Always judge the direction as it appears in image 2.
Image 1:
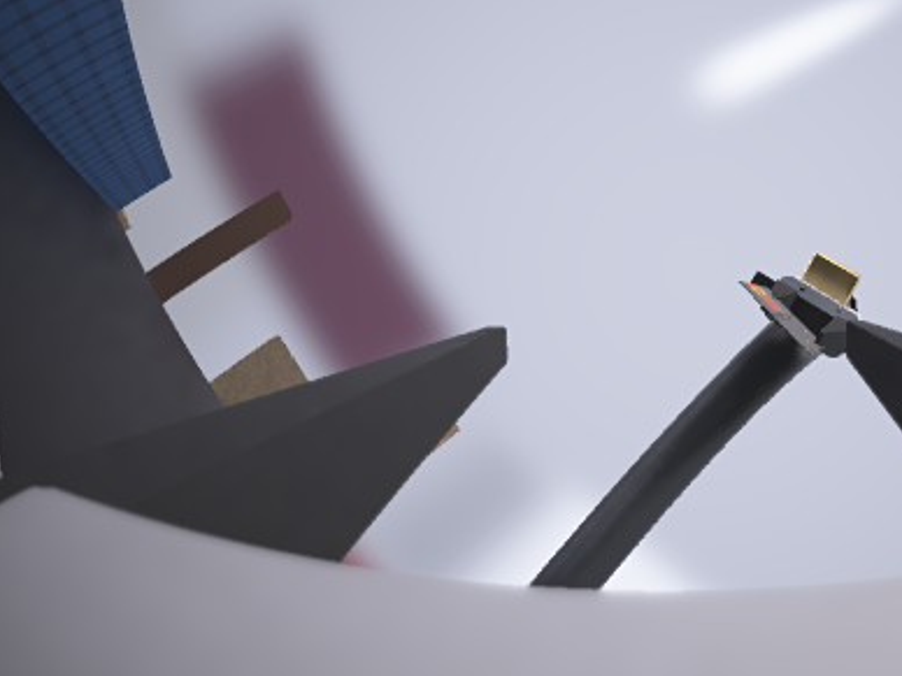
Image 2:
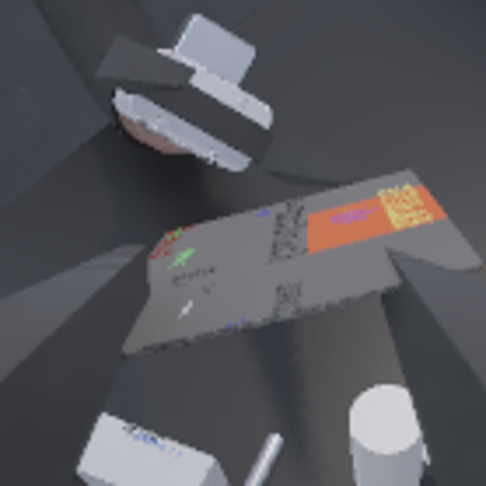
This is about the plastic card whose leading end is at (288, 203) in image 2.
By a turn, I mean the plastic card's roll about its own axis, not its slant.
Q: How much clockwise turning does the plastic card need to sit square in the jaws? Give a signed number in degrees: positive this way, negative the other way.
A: 14
